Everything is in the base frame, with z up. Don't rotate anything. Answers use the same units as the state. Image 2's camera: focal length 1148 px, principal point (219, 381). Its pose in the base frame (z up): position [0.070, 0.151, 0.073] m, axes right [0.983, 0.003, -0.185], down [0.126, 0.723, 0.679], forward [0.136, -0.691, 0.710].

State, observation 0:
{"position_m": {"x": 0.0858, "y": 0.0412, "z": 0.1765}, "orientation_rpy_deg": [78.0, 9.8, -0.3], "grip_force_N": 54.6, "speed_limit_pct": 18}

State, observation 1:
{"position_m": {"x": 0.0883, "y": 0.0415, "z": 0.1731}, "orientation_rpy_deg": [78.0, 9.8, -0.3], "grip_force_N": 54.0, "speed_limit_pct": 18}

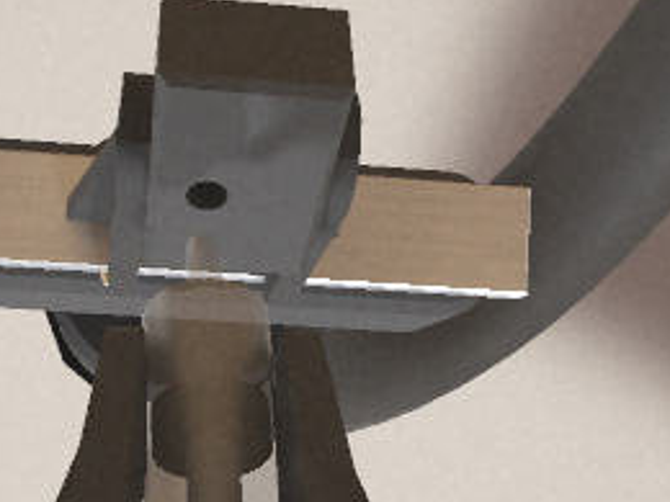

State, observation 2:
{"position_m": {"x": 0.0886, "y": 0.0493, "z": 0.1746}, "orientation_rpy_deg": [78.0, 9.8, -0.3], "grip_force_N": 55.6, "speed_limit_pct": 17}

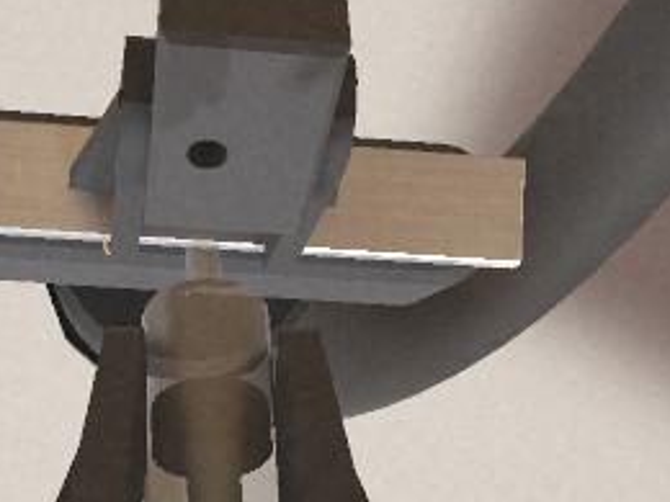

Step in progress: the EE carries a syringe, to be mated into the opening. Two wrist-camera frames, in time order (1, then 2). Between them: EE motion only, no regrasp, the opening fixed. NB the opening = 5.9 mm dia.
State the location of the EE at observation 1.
{"x": 0.0883, "y": 0.0415, "z": 0.1731}
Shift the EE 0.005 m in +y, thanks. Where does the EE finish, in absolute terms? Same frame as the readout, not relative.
{"x": 0.0886, "y": 0.0543, "z": 0.1746}
